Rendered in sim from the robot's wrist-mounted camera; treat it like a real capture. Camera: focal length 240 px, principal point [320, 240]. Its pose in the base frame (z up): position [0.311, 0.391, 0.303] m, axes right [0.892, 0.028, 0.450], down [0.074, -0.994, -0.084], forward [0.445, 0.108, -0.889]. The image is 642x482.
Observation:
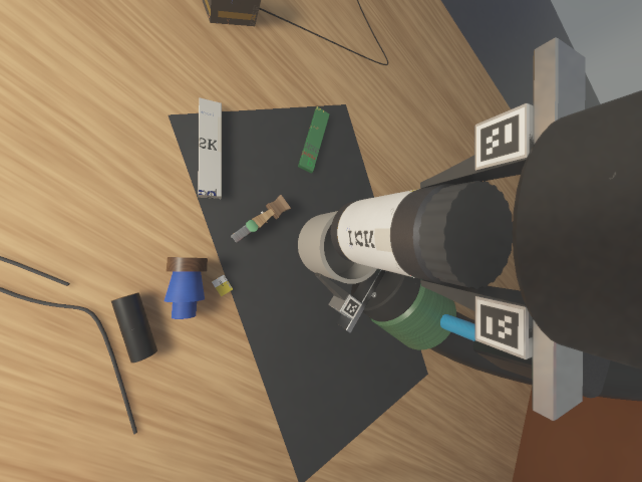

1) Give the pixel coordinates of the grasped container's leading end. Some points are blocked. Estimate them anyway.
[356, 232]

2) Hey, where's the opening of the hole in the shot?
[353, 246]

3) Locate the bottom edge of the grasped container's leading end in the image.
[355, 259]

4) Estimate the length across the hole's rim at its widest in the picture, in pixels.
66

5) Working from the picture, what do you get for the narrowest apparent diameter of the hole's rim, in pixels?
56

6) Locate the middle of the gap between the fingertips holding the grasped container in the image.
[427, 234]

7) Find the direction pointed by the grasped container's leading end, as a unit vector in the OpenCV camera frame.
[-0.40, -0.05, 0.91]

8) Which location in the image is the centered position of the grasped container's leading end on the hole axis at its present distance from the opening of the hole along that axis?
[357, 246]

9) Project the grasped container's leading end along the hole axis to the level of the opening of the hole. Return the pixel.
[352, 232]

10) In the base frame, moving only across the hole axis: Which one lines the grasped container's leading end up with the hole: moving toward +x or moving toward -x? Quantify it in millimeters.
1.8 mm +x

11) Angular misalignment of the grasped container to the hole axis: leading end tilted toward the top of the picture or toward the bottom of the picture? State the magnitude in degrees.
2 deg up

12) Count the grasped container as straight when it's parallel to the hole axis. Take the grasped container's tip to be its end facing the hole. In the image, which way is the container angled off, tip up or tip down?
Tip up

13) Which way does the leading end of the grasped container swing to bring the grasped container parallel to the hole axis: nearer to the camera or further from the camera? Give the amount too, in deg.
0 deg

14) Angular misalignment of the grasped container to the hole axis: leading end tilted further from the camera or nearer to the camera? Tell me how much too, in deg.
0 deg

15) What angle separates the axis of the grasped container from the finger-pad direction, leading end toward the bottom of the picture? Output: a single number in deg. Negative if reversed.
-2

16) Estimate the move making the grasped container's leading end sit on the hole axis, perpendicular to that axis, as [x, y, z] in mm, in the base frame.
[1.8, -11.0, -1.1]

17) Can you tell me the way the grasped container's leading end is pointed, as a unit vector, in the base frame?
[0.04, 0.14, -0.99]

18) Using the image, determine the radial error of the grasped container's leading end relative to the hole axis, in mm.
11.2
